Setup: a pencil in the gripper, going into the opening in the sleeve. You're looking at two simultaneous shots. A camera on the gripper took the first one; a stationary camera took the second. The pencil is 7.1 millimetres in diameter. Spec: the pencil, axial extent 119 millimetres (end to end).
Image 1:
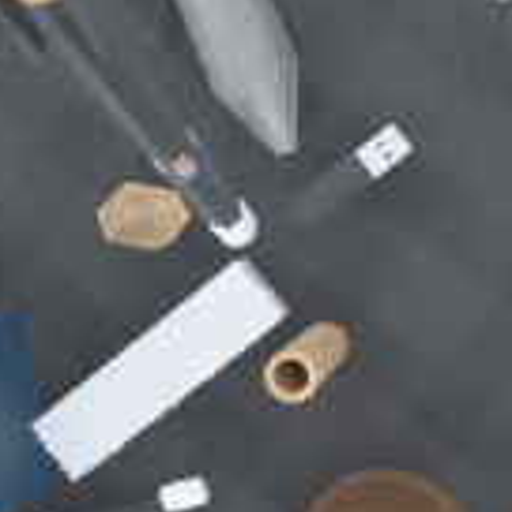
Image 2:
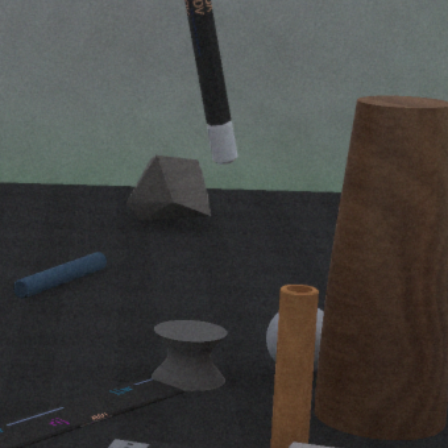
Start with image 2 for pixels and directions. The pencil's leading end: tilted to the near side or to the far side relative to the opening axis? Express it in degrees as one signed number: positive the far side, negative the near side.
10

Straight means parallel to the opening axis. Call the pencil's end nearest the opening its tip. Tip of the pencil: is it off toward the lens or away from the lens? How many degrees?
Away from the lens, 10°

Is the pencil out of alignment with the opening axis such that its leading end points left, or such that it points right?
right

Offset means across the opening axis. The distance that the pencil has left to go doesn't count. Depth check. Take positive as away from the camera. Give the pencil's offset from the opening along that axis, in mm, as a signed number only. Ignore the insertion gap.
-24.3

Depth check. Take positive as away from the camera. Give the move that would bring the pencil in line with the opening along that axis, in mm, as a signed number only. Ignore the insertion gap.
+24.3

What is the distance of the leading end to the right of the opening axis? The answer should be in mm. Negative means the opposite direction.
-23.3
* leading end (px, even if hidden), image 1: x=238, y=228
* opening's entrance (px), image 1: x=291, y=376
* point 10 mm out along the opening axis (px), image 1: x=283, y=383
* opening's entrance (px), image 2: x=299, y=289
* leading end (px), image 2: x=225, y=161
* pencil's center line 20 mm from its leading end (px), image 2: x=214, y=94
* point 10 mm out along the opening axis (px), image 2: x=301, y=257
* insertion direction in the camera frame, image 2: [-0.01, 0.97, 0.22]
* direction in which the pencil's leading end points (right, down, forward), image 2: [0.22, 0.91, 0.35]
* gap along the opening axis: 42.6 mm
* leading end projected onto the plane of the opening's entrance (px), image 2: x=218, y=305
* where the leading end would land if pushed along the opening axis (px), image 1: x=278, y=221
